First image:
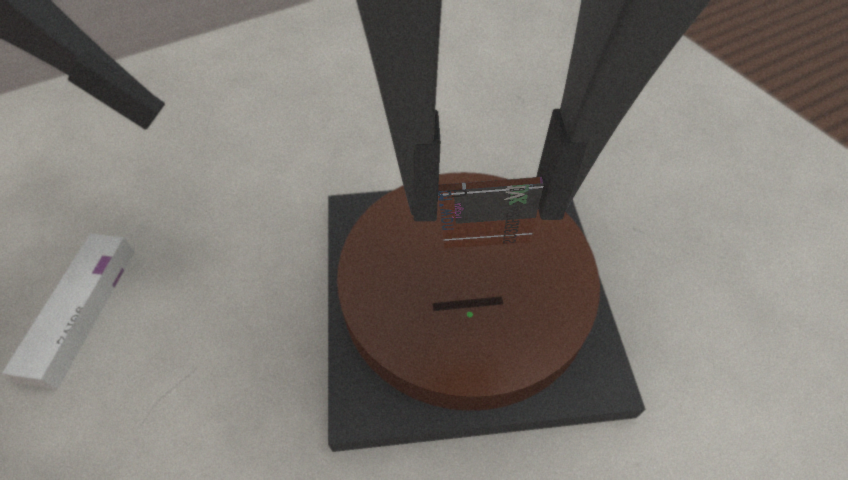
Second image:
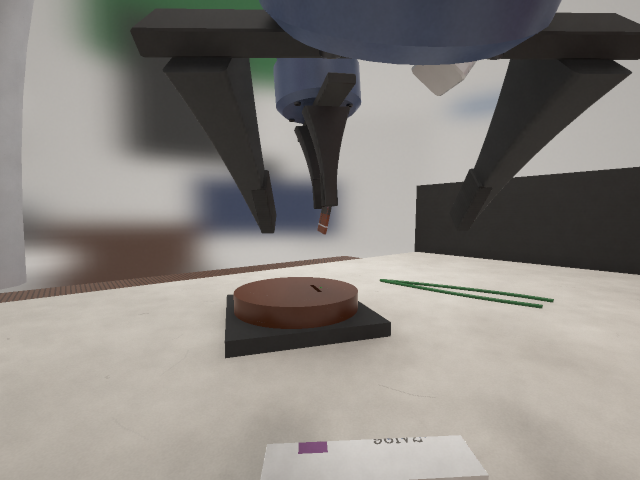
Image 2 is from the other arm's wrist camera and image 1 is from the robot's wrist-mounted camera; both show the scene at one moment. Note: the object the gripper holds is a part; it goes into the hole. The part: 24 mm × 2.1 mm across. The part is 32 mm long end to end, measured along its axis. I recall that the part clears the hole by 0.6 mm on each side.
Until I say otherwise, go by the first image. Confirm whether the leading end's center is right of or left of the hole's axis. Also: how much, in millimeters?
Right, 3.3 mm
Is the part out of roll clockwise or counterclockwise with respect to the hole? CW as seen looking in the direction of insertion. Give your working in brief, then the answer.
Across its leading end, its midline runs from (444, 245) to (529, 239)
Matched to the hole, that would run from (444, 248) to (529, 236)
So it's rolled about 4° clockwise
Answer: Clockwise
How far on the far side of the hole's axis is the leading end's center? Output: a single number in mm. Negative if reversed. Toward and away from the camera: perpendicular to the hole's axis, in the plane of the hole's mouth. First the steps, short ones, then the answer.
The first image: leading end at (486, 242), hole at (468, 303)
The second image: leading end at (321, 232), hole at (315, 288)
Let g be the gap along the axis, d the offset away from the first image's camera, and s the offset to the right in the first image
s ≈ 3.3 mm
In the first image it looks 17.7 mm out along the axis: 0.48 g + 0.88 d - 0.02 s = 17.7
In the second image it looks 44.6 mm out along the axis: 0.97 g + 0.23 s = 44.6
Solving: g = 45.2 mm, d = -4.5 mm
Answer: -4.5
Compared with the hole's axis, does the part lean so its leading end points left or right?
Right
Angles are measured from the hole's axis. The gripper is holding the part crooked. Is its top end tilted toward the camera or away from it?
toward
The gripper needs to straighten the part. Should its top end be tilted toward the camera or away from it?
away
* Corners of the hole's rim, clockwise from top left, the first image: (432, 303), (501, 296), (503, 304), (433, 311)
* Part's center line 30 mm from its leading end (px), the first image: (489, 188)
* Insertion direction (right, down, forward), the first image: [0.01, 0.58, 0.82]
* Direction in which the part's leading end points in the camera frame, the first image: [0.08, 0.42, 0.90]
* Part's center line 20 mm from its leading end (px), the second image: (326, 208)
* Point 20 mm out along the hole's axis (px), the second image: (315, 263)
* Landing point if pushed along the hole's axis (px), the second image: (321, 287)
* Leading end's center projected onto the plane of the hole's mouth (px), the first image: (475, 315)
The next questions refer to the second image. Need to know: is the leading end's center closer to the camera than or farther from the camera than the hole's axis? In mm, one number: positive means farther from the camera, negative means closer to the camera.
3.3
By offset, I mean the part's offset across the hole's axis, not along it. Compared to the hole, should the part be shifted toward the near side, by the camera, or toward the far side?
Toward the near side, 3.3 mm.
